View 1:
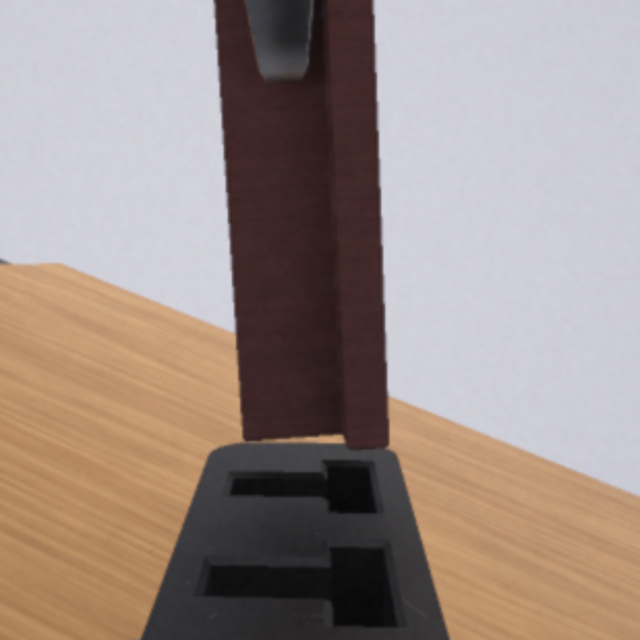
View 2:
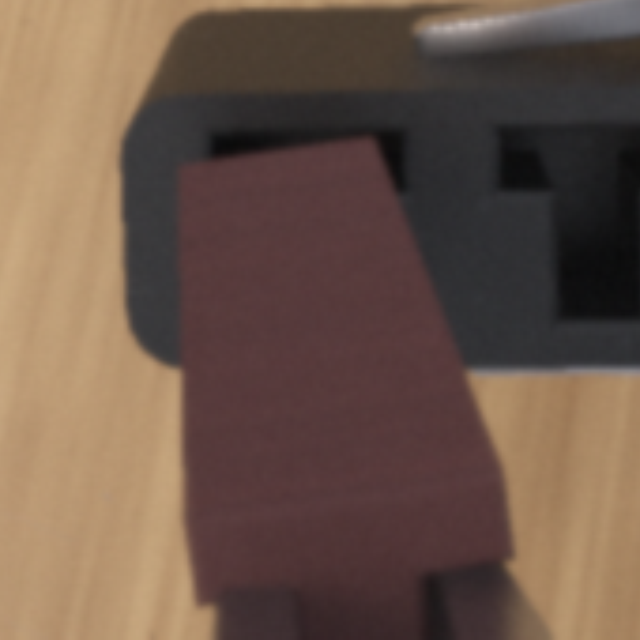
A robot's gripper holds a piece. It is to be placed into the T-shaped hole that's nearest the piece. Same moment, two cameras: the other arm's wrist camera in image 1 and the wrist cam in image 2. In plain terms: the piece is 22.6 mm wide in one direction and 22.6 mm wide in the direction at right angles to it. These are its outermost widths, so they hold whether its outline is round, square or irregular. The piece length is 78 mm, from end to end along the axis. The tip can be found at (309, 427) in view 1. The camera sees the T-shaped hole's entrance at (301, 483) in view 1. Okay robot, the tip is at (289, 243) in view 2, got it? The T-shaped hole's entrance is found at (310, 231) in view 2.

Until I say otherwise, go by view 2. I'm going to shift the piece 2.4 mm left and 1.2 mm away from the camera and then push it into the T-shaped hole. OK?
No. That move goes the wrong way. Tilt the piece's rear end 6° left, pivoting on its tip. Twist it 6° clockwise, as seen from its rear end. Shift the piece 2.4 mm right and 1.2 mm away from the camera. Then guide it straight in.
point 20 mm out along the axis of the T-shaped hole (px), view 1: (300, 364)
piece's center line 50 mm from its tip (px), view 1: (294, 126)
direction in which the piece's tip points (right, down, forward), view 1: [0.06, 0.98, 0.18]
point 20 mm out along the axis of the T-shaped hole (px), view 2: (306, 289)
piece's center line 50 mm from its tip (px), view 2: (328, 453)
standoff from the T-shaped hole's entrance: 8.8 mm
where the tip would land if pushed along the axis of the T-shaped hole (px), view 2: (291, 220)
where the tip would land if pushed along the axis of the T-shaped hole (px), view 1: (310, 479)
